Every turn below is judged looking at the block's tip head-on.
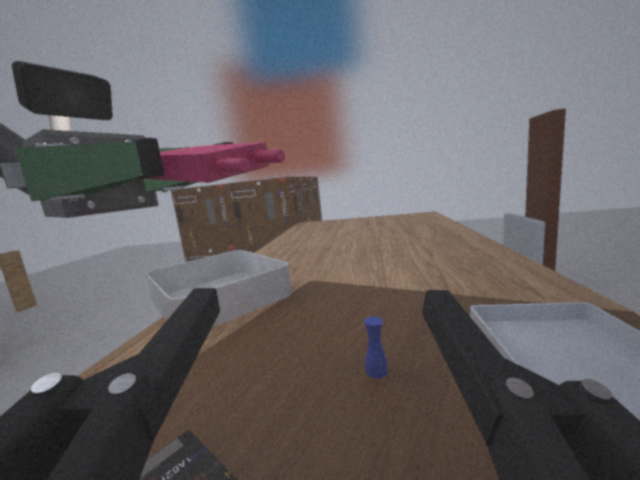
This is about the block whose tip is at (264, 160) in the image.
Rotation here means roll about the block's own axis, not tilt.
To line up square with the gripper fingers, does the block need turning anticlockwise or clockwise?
Clockwise
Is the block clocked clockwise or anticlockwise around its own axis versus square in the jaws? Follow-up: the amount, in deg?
10 degrees anticlockwise
